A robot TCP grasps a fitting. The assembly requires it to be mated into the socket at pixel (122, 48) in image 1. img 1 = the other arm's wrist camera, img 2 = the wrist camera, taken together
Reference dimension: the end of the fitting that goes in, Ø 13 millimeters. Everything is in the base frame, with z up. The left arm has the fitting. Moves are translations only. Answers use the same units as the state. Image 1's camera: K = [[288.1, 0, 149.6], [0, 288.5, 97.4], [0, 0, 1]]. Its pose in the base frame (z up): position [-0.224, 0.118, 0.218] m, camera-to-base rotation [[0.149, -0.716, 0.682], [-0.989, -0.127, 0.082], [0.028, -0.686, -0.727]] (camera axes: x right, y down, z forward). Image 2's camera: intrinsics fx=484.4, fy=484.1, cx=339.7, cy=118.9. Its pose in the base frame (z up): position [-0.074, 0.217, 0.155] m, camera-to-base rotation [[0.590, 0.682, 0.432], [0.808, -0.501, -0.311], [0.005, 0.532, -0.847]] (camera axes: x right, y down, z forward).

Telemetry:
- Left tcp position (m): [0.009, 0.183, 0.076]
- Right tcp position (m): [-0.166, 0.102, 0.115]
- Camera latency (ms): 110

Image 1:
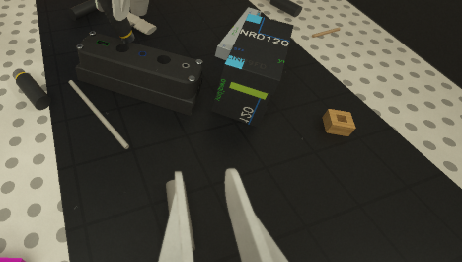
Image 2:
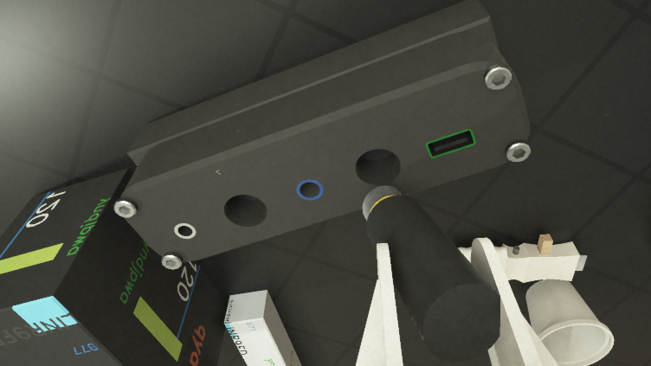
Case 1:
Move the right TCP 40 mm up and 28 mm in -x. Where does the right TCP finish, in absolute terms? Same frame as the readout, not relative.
[-0.194, 0.102, 0.155]
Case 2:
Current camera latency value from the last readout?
110 ms
